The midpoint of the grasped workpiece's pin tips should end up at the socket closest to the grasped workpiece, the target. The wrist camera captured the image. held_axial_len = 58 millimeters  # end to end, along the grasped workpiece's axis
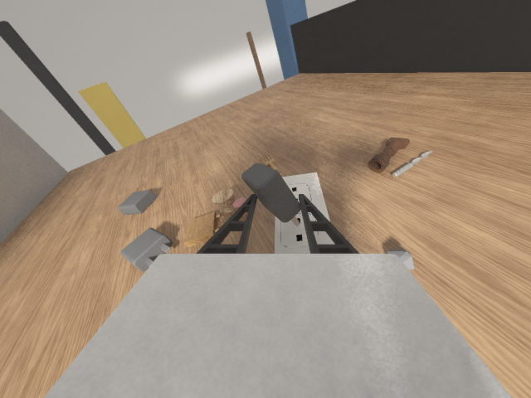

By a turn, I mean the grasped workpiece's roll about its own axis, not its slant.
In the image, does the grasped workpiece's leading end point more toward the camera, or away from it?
away
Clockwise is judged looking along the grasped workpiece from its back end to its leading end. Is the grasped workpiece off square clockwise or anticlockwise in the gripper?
anticlockwise
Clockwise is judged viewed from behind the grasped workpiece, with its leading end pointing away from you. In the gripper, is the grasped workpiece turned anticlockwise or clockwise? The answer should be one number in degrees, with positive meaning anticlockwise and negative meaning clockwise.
+31
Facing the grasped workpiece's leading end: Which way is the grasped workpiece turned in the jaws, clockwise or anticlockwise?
clockwise
